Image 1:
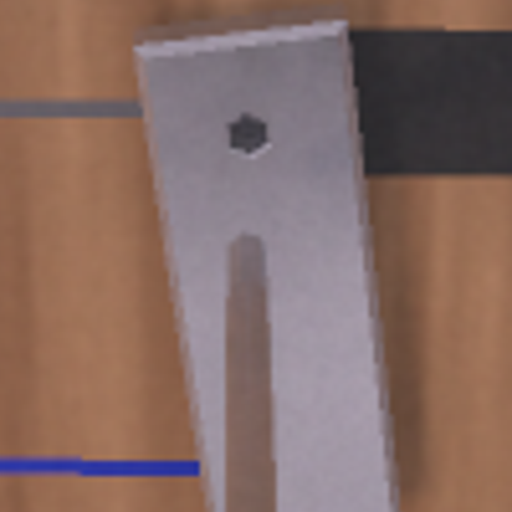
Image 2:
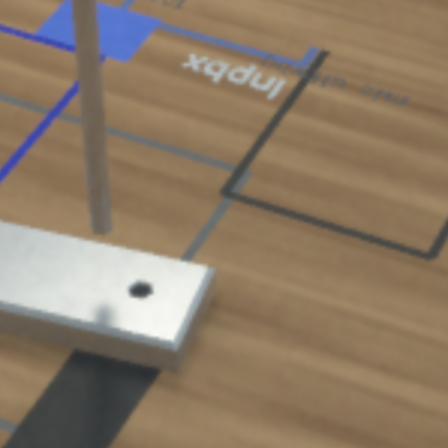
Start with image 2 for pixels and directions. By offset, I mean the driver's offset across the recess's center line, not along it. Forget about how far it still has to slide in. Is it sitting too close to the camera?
No
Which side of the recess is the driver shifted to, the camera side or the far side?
The far side, 3.4 mm.
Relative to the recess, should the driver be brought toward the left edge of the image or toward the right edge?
It should be brought toward the right edge.
